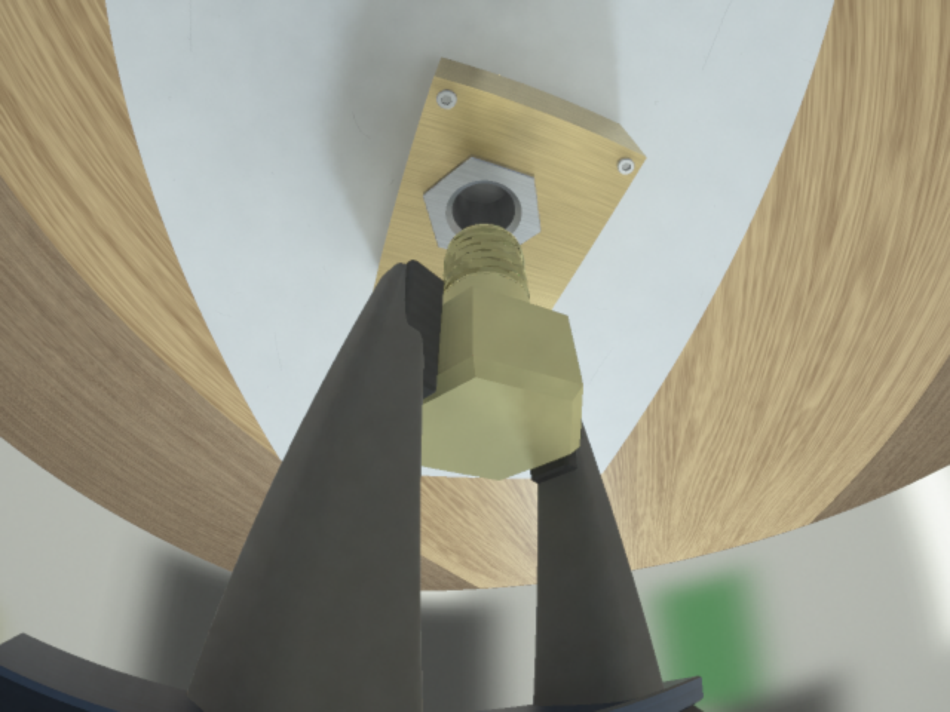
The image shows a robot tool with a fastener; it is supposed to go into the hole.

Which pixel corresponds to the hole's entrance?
(483, 214)
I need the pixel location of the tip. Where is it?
(483, 255)
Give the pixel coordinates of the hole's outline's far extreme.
(484, 240)
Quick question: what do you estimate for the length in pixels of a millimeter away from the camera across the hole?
2.6
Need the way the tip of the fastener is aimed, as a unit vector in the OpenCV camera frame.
[0.00, -0.72, 0.69]
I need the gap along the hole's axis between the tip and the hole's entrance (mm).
34 mm
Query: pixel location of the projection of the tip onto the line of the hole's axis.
(486, 280)
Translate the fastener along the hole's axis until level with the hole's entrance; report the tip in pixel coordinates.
(481, 192)
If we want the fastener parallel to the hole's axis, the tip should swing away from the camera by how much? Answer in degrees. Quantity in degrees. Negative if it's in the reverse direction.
-3
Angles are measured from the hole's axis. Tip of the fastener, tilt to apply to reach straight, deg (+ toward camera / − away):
3°
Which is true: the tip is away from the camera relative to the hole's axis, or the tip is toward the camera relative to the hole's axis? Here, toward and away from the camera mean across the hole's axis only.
Toward
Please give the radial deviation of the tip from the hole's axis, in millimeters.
8 mm
